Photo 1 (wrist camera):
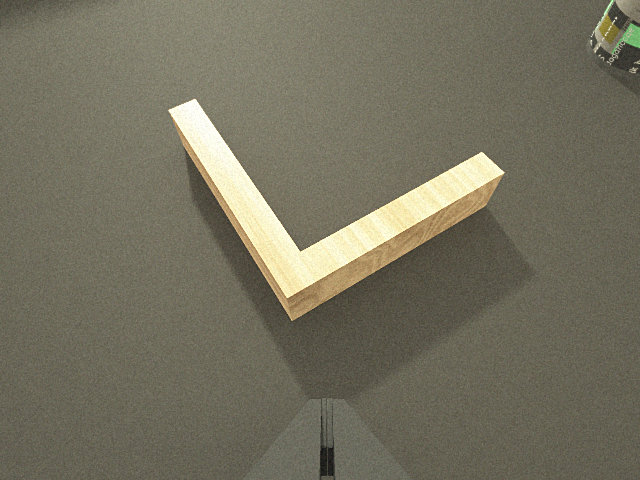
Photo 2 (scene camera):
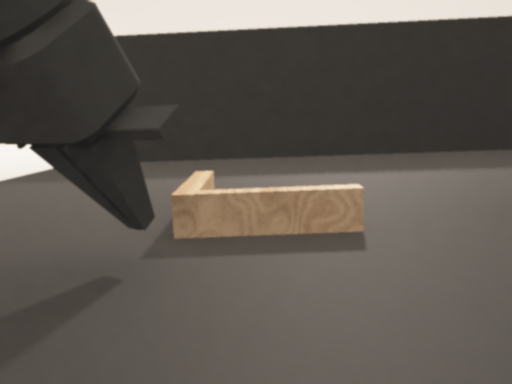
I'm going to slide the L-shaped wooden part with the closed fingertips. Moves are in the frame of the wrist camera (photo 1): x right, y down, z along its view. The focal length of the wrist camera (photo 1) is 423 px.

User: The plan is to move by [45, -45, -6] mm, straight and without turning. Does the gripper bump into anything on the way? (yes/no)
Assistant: no
